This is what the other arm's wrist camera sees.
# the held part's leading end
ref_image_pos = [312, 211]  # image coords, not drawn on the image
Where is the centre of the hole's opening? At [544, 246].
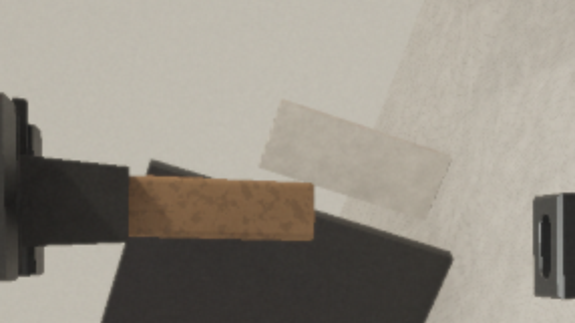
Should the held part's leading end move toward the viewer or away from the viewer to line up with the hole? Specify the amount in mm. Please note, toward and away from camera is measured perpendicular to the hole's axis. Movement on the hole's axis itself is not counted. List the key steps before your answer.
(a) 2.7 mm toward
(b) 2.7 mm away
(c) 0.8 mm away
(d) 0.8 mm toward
Leading end at [312, 211], hole at [544, 246]
Gap along the axis ≈ 21.4 mm
Pushed straight in, it lands at [532, 211]
Its miss has a component of 12.5 px away from the viewer
Scale that way ≈ 4.71 px/mm
Offset = 12.5 / 4.71 = 2.7 mm
=> a
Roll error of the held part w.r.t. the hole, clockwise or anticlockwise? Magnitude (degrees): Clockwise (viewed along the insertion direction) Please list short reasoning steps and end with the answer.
Across its leading end, its midline runs from [312, 240] to [313, 183]
Matched to the hole, that would run from [312, 240] to [313, 183]
So it's rolled about 0°
=> 0°
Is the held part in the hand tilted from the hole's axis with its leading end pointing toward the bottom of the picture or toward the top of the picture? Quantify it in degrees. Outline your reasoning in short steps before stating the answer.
Leading end at [312, 211]
20 mm back along its center line: [80, 204]
If it were straight, that would be at [80, 211]
The difference has a component of 7.6 px toward the top of the picture
At about 11.93 px/mm, that's 7.6 / 11.93 = 0.6 mm
Its tail end leans asin(0.6 / 20) = 2° that way, so its leading end points toward the bottom of the picture
=> Down, 2°
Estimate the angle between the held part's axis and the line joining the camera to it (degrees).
77°
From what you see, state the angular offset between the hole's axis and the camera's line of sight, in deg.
64°
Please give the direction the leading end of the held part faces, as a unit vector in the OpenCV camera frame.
[0.96, 0.02, 0.28]
